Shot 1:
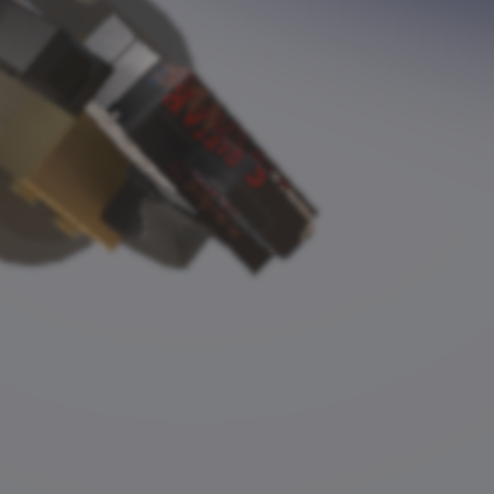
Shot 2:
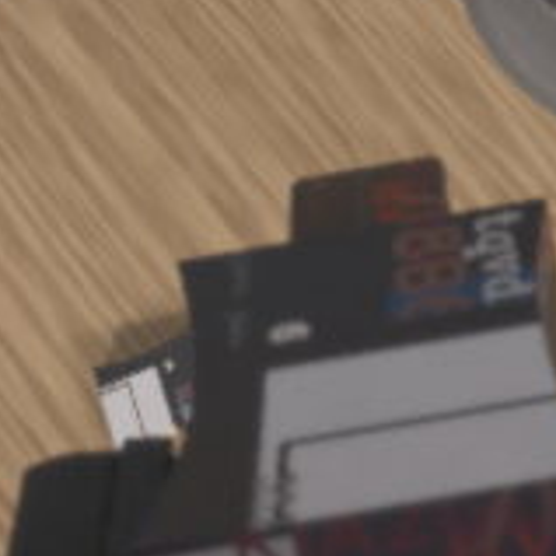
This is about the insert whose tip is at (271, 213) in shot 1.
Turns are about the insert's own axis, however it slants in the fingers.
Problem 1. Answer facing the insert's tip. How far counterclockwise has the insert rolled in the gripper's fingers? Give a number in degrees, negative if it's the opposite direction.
-7
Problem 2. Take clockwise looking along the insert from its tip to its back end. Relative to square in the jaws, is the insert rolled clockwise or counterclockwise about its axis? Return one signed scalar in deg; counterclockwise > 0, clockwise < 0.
-7
